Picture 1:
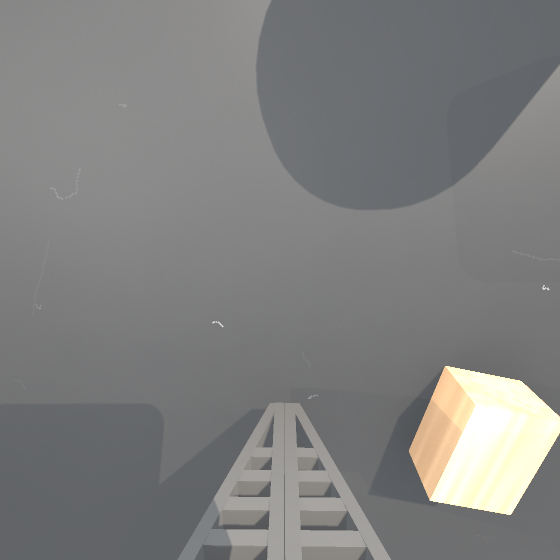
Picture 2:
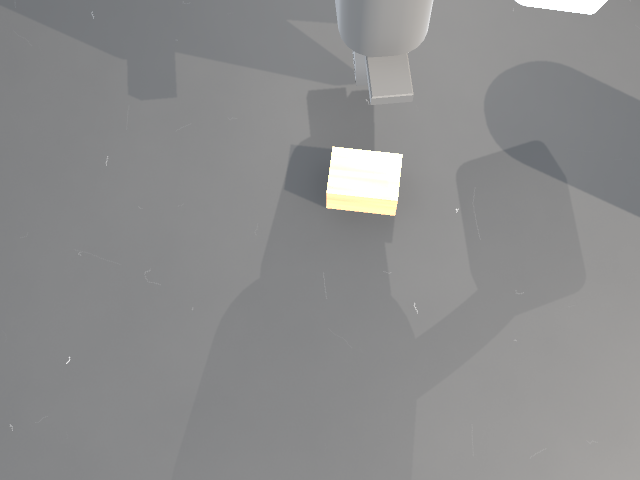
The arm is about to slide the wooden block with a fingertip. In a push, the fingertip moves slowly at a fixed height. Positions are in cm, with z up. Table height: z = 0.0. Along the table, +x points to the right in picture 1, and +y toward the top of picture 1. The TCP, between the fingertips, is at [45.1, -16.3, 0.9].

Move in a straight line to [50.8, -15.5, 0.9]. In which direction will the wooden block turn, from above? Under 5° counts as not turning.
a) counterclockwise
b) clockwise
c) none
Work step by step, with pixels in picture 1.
The push goes from [284, 417] to [497, 395].
In picture 1, it goes mostly right.
The center of mass is at [477, 438].
The push's line passes above the center of mass.
Pushing right, above the center of mass, turns it clockwise.
Answer: b

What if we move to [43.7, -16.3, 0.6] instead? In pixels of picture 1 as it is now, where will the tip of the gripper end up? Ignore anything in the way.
[239, 410]

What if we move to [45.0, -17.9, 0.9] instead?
[281, 461]
